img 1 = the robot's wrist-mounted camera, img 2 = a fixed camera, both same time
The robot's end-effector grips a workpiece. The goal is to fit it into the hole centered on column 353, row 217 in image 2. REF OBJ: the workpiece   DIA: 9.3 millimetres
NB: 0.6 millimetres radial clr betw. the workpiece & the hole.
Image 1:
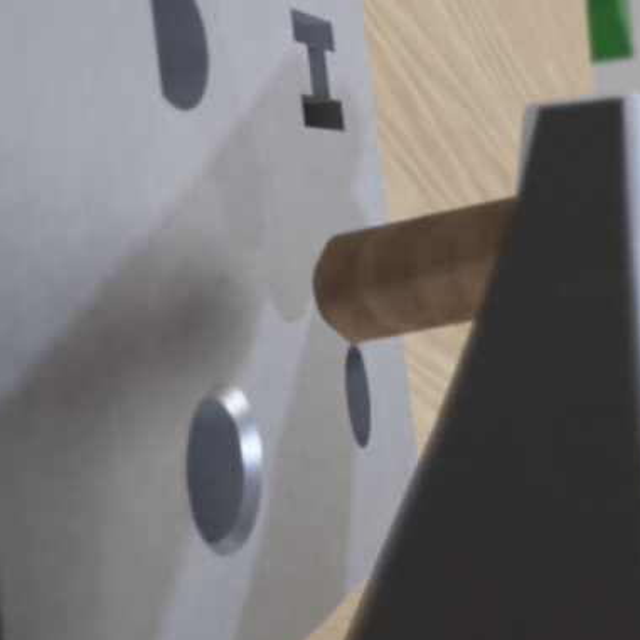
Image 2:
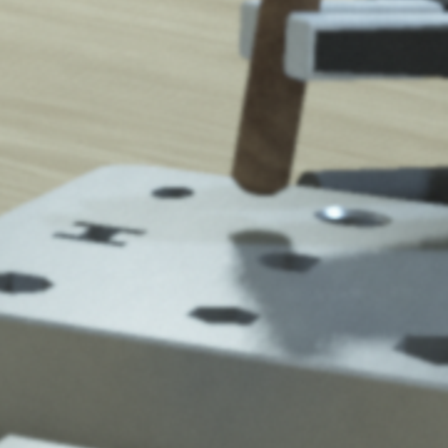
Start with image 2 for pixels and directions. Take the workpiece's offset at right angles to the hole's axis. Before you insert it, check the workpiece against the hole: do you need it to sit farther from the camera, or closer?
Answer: Farther
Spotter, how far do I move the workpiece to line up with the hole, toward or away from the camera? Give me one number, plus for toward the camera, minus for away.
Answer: -8 mm
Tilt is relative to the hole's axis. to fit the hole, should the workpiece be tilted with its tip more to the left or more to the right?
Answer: right
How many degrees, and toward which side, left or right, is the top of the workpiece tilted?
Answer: 6 degrees, right
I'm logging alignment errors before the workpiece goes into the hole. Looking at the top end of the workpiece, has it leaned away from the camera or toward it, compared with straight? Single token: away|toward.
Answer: toward
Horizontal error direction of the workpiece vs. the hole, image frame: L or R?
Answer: L
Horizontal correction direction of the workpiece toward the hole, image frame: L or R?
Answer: R
